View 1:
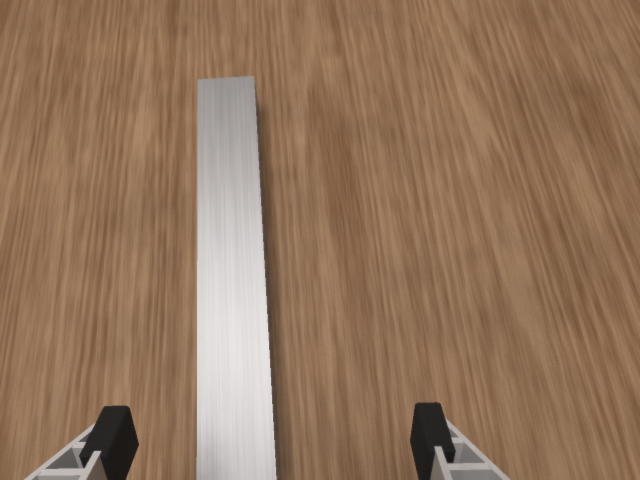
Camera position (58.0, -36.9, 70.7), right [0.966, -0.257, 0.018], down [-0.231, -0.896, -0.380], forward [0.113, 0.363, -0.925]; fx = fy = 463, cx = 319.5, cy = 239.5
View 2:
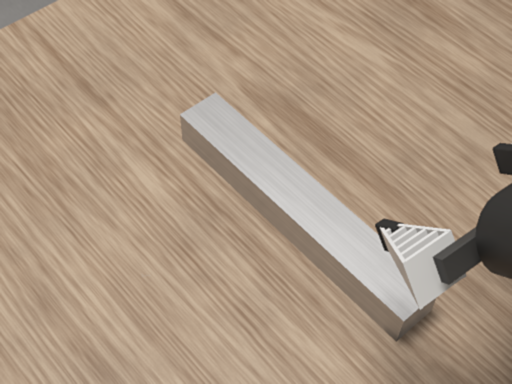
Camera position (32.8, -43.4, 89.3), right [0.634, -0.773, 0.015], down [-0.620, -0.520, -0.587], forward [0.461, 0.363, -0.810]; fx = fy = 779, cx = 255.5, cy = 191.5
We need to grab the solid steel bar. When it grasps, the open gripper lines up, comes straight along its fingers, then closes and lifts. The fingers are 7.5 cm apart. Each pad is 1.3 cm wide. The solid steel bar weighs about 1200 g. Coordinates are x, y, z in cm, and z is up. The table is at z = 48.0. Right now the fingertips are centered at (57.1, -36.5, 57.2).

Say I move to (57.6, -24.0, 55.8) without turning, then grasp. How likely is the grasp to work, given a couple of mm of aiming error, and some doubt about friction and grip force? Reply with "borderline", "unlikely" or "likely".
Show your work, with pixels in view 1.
Open fingertips: (125, 94) and (313, 95)
Their height above the table: 7.8 cm
Way in: clear.
Between the pads: nothing. They close 6.1 cm to the side of it.
Answer: unlikely
